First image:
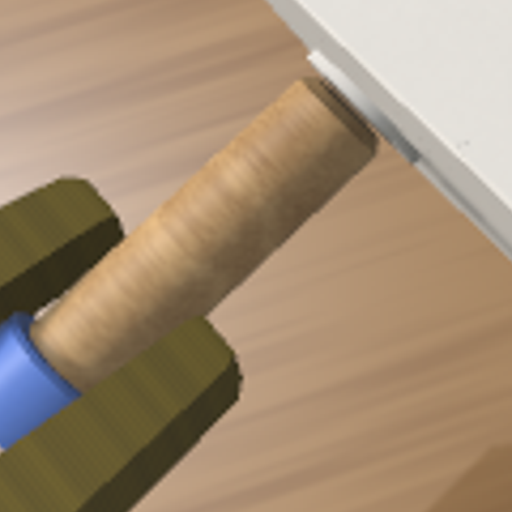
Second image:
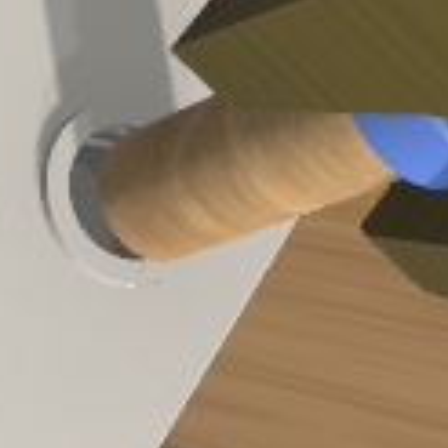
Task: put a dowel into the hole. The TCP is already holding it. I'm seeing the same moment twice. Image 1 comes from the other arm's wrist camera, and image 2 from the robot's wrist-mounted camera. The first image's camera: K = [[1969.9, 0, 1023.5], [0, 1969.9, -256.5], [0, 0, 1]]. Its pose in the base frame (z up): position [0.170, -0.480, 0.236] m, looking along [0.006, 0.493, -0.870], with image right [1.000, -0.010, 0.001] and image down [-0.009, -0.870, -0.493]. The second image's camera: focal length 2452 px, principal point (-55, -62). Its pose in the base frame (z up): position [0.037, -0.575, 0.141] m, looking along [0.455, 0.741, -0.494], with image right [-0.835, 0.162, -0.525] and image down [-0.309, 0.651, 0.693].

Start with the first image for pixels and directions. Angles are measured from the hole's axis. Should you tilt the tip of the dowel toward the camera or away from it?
away
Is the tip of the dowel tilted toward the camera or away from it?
toward
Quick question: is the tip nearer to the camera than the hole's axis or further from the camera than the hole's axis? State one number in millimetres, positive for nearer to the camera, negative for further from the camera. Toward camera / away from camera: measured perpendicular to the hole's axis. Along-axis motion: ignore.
-0.9
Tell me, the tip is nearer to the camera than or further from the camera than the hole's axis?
Further
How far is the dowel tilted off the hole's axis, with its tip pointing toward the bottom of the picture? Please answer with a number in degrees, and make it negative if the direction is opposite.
0
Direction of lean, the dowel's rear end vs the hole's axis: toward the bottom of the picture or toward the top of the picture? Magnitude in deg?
0°
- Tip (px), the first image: (348, 107)
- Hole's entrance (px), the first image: (359, 111)
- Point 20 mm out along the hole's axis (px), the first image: (192, 267)
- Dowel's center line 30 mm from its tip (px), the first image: (96, 342)
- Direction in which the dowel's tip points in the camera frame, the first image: [0.68, -0.67, 0.29]
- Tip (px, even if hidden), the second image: (147, 198)
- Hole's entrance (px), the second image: (129, 192)
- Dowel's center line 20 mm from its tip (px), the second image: (303, 135)
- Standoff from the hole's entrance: 0.5 mm
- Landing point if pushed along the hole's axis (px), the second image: (143, 199)
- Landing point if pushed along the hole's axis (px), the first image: (352, 104)
